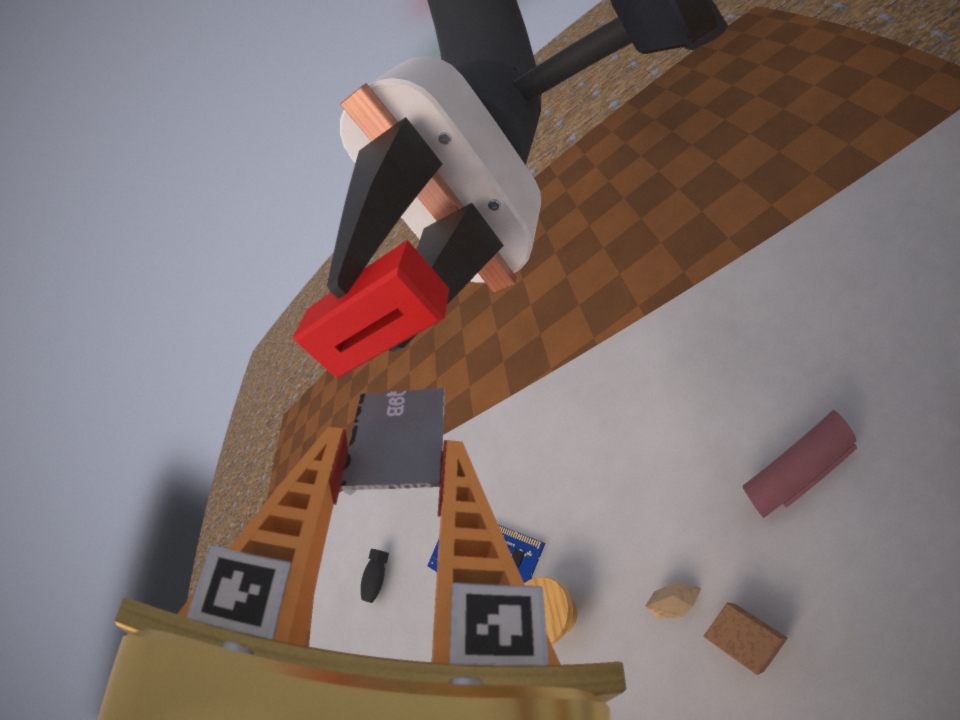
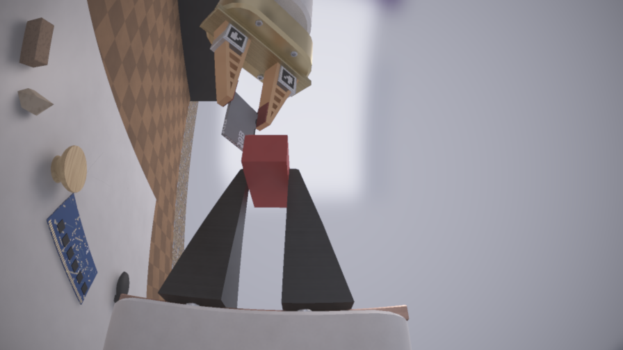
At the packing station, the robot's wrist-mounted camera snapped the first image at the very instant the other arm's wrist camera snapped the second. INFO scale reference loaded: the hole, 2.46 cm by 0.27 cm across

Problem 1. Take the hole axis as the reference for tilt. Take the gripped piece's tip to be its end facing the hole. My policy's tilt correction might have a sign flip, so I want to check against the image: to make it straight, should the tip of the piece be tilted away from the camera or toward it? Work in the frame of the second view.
The tip should be tilted toward the camera.
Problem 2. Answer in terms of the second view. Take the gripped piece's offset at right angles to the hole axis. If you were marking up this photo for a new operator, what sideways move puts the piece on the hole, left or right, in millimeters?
Right, 17.2 mm
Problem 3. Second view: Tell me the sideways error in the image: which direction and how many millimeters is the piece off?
Left, 17.2 mm
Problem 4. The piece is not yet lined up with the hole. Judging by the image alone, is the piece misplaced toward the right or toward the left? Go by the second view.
Toward the left
